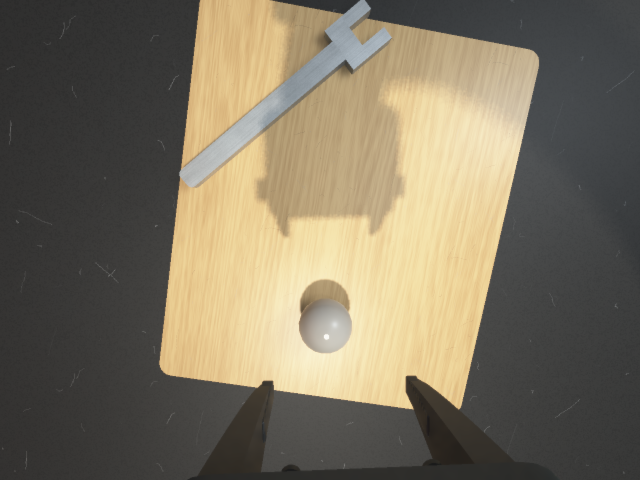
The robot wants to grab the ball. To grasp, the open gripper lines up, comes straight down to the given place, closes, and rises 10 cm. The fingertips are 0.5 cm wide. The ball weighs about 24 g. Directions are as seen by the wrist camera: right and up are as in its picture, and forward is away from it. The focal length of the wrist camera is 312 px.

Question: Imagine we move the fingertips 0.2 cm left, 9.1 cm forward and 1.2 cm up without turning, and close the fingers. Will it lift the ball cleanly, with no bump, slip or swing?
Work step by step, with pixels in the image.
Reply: Open fingertips: (289, 314) and (369, 311)
Their height above the table: 3.5 cm
Way in: clear.
The fingers overlap it by 0.4 cm from their tips.
They meet a corner or a slope.
That's too steep for friction to hold.
Answer: No.

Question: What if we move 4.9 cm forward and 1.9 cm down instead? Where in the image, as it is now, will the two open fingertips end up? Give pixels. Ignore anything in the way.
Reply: (285, 382) and (383, 379)

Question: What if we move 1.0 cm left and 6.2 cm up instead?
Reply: (252, 251) and (384, 248)

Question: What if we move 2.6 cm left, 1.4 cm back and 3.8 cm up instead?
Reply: (204, 312) and (350, 308)

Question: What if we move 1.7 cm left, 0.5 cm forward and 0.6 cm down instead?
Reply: (240, 396) and (367, 391)
